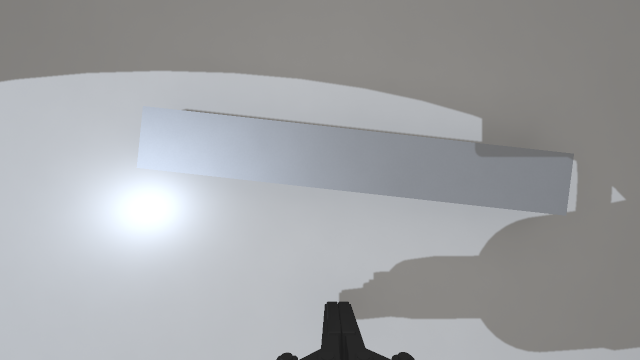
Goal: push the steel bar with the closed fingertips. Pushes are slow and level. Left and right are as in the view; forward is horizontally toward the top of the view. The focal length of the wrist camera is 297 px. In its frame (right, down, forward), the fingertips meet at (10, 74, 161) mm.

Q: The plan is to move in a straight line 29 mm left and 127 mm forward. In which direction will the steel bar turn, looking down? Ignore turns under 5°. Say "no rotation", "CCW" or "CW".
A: CW

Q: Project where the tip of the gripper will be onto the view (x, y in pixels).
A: (284, 81)

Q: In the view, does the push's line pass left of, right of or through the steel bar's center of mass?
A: Left of it
